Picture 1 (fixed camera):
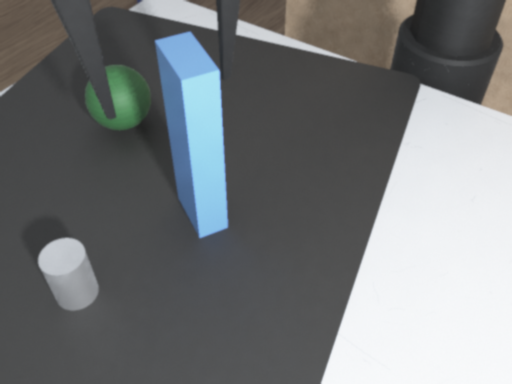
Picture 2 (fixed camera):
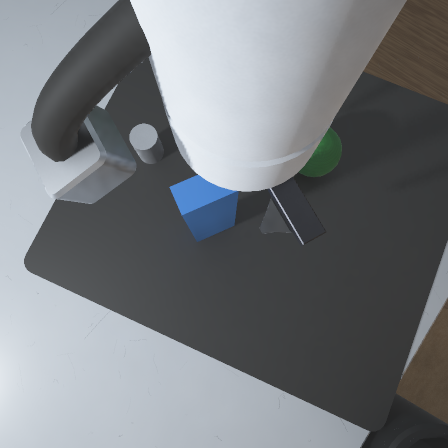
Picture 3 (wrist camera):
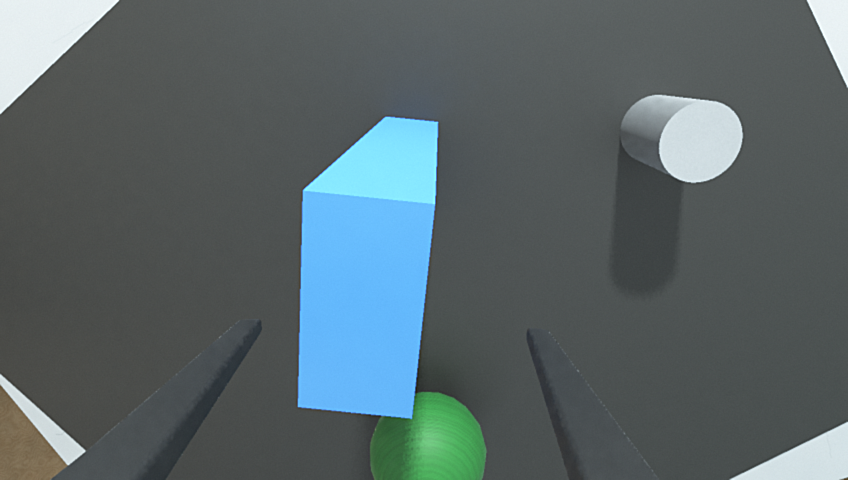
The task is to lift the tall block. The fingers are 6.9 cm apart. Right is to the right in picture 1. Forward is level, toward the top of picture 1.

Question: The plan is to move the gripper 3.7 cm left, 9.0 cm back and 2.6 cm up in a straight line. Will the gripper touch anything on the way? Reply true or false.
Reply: true
